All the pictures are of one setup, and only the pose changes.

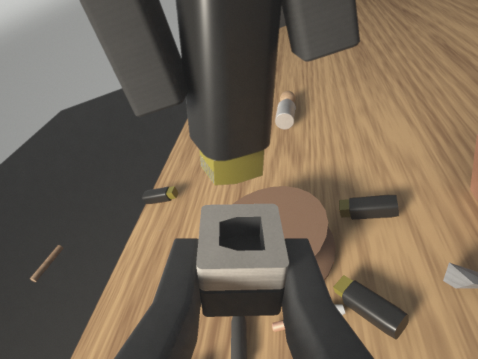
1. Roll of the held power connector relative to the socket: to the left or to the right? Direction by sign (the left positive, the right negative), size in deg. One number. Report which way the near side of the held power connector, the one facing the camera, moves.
-25.7
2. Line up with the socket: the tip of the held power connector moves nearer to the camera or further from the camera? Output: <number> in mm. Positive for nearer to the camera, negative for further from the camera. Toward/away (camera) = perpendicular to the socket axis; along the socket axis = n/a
3
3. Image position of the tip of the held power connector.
x=229, y=169
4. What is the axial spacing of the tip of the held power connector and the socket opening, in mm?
21

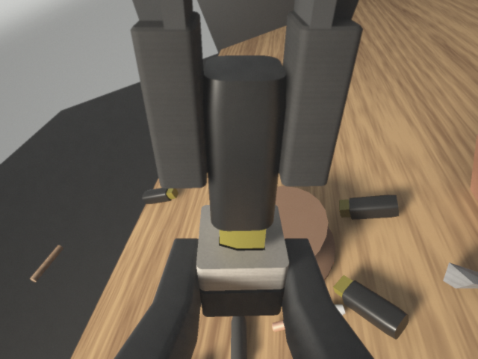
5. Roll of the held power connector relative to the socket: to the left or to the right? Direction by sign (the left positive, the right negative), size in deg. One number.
0.0
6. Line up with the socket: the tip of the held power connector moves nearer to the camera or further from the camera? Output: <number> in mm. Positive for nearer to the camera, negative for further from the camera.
0
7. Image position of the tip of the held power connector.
x=241, y=231
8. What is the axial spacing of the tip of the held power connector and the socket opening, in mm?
0

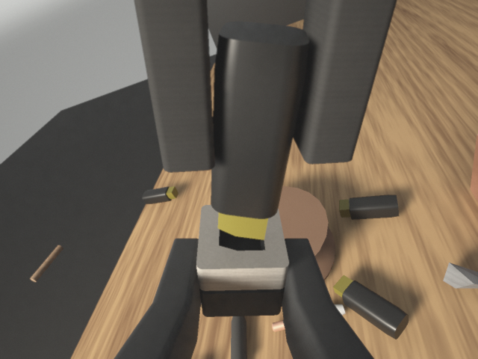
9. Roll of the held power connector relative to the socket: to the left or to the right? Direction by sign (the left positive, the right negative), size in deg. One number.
7.8
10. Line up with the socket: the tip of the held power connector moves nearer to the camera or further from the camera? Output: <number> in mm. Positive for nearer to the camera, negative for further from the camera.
-2
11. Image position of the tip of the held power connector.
x=242, y=220
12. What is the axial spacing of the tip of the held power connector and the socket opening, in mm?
7

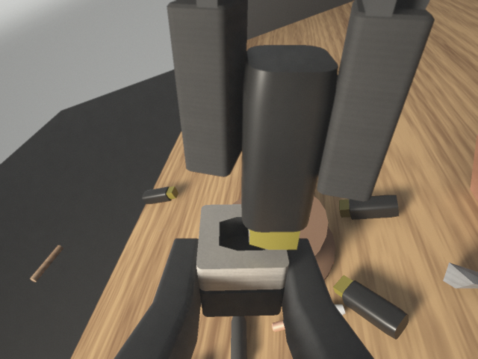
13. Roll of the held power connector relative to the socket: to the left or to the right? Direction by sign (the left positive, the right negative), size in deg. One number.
0.9
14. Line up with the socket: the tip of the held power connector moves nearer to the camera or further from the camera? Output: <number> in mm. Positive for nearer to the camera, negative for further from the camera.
-2
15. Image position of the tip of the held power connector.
x=270, y=232
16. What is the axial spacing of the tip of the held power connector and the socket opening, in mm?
3

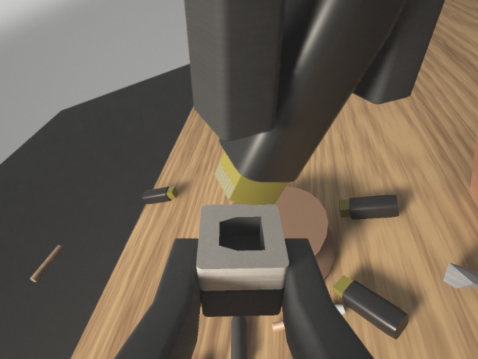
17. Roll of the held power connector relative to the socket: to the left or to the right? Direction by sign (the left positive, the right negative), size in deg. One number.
-24.2
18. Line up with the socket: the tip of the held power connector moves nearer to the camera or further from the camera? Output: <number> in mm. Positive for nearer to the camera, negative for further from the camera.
-3
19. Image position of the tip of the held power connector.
x=242, y=187
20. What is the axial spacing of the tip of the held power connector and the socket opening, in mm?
20

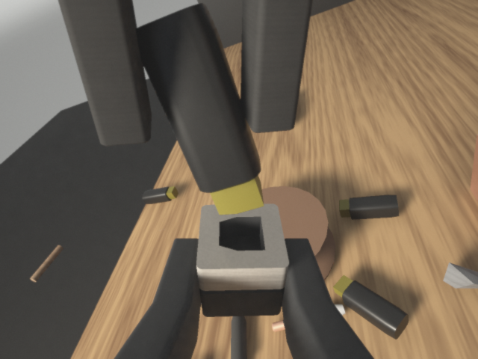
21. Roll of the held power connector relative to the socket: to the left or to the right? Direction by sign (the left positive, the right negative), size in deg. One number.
0.5
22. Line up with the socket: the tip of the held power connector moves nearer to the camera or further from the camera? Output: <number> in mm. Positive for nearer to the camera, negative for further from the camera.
2
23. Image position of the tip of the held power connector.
x=241, y=200
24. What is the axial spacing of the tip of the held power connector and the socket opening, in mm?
11

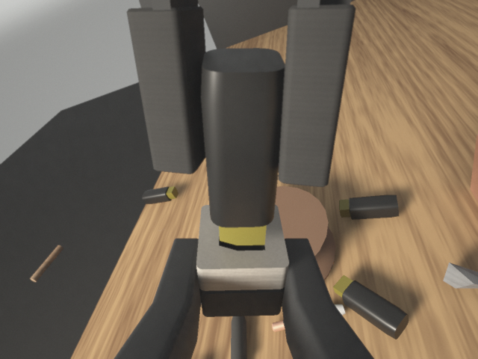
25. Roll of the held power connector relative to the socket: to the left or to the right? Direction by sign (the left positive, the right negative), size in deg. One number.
0.0
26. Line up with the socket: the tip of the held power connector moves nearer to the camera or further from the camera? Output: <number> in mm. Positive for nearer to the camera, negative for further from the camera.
0
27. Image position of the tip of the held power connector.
x=241, y=228
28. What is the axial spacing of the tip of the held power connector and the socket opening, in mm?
2

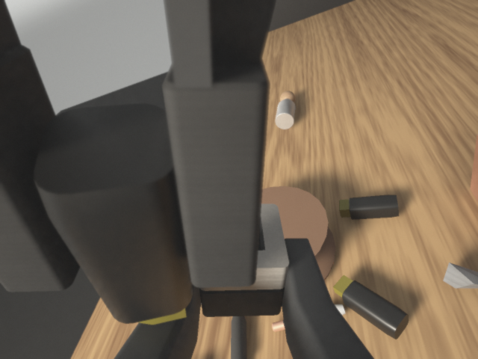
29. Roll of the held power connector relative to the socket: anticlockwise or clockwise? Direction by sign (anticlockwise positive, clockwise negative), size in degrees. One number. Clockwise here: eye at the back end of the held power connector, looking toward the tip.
12.9
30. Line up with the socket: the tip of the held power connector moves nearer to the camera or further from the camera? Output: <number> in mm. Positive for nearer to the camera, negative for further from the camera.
-18
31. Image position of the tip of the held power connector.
x=156, y=296
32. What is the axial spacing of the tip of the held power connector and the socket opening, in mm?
1
